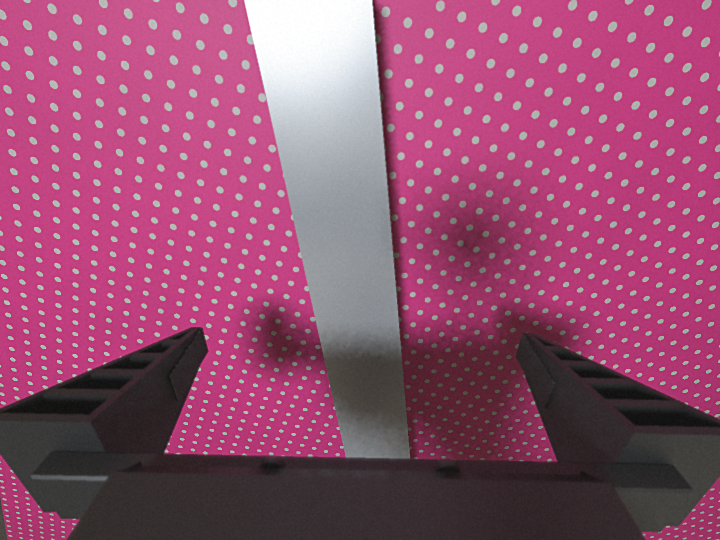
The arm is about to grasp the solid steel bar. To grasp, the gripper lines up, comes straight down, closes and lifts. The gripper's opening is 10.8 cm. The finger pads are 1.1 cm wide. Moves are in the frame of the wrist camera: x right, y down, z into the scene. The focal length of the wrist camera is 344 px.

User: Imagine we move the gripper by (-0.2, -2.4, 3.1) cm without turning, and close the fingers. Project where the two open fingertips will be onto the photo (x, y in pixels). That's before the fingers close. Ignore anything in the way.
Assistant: (233, 269) and (480, 273)

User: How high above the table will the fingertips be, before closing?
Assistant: 1.5 cm

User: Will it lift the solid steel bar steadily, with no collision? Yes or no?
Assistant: No

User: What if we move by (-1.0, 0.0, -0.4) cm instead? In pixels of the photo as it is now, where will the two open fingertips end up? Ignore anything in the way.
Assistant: (172, 340) and (494, 346)
